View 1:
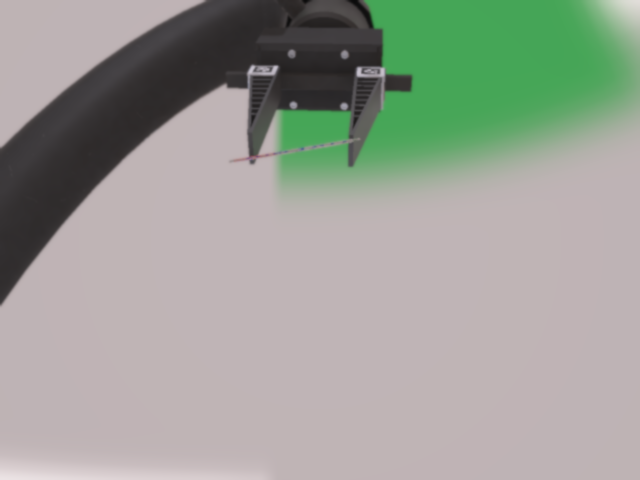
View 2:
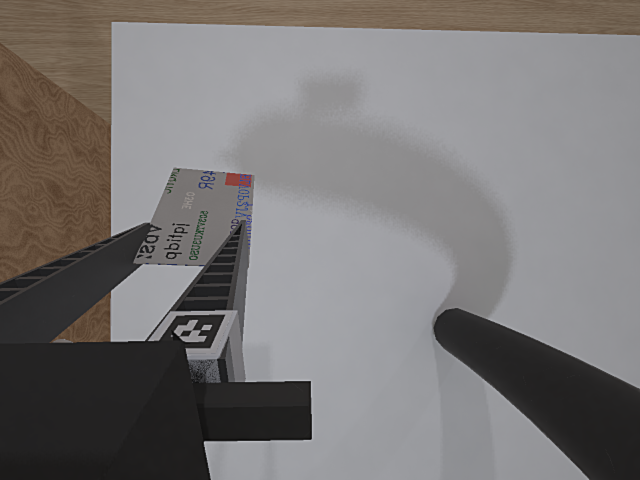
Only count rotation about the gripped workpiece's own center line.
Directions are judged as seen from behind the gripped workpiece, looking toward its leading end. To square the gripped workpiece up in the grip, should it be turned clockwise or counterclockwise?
counterclockwise

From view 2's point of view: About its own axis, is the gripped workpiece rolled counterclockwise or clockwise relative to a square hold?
clockwise
